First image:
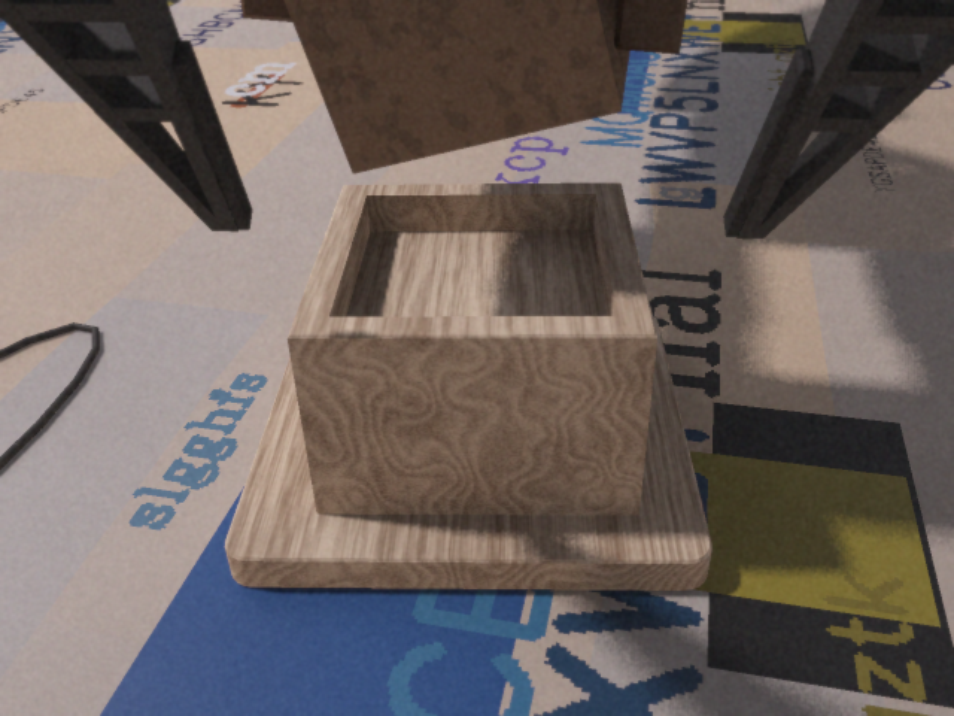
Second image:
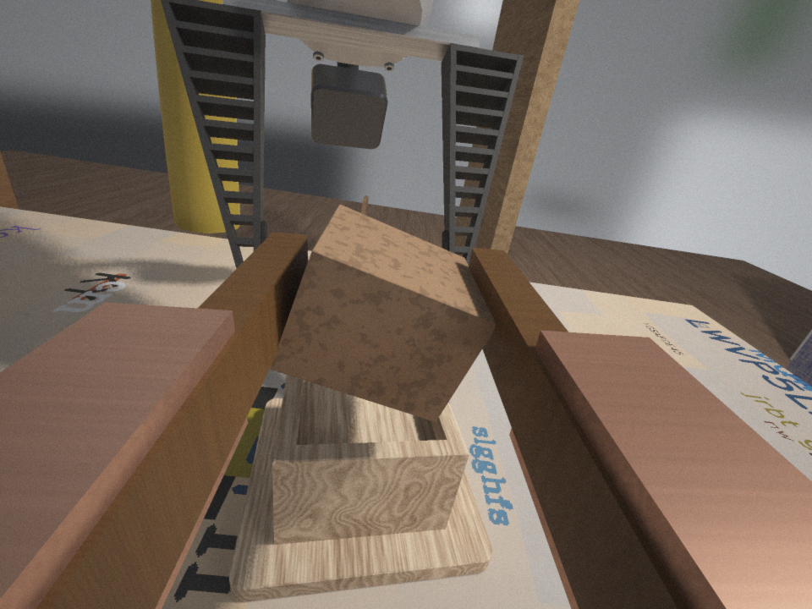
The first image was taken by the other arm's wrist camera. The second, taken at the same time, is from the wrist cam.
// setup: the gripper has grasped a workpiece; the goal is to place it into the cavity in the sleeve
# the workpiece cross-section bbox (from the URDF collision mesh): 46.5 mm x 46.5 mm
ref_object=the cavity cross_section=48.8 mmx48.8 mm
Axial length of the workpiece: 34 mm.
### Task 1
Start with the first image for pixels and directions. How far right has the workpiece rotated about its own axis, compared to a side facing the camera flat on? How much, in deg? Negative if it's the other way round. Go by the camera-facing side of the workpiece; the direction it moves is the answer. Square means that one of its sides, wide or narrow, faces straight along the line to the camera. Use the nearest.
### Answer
-14.0
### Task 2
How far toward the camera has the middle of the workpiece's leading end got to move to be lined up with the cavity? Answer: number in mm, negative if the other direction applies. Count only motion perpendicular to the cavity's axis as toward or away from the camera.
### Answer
9.7
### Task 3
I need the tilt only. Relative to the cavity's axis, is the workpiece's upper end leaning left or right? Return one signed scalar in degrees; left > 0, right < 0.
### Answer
15.7
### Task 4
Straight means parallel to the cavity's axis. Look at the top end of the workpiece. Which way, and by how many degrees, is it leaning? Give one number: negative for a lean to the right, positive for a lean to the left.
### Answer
+15.7°
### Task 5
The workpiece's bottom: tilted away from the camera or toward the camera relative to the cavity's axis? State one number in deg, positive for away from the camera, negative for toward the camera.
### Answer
-2.4
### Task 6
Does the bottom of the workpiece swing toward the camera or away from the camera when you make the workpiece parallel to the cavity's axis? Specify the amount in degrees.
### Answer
away, 2.4°
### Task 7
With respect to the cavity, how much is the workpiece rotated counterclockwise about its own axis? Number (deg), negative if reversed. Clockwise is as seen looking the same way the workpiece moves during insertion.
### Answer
-8.4
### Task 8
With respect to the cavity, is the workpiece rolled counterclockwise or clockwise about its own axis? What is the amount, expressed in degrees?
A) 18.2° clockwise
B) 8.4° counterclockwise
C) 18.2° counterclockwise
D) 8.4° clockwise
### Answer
D
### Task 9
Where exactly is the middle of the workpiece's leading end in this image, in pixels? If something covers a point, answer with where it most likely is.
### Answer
x=502, y=96
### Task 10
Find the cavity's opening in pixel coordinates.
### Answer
x=476, y=248
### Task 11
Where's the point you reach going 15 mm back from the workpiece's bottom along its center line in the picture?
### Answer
x=479, y=14
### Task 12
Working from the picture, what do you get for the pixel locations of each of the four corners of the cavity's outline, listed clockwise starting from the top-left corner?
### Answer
x=366, y=195, x=595, y=193, x=617, y=315, x=328, y=317
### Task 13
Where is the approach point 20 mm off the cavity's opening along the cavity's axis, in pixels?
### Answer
x=474, y=148
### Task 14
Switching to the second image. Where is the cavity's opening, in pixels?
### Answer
x=368, y=391
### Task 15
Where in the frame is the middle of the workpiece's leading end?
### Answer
x=362, y=348
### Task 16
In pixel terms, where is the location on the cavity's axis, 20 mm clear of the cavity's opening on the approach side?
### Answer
x=373, y=347
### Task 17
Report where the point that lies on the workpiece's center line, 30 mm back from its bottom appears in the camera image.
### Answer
x=400, y=268
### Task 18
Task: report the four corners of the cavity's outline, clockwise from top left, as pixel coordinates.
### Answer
x=304, y=352, x=417, y=354, x=446, y=439, x=295, y=445
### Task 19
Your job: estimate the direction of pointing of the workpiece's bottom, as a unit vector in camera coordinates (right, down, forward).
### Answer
[-0.41, 0.82, 0.40]
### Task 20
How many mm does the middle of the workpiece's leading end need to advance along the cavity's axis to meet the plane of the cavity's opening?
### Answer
26.1 mm
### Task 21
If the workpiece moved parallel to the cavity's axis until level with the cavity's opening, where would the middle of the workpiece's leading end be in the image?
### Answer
x=355, y=410
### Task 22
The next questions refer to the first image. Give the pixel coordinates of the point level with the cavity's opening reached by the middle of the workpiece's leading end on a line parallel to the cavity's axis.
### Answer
x=504, y=225
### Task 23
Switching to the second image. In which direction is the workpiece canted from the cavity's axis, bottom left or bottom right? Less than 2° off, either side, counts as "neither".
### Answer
left
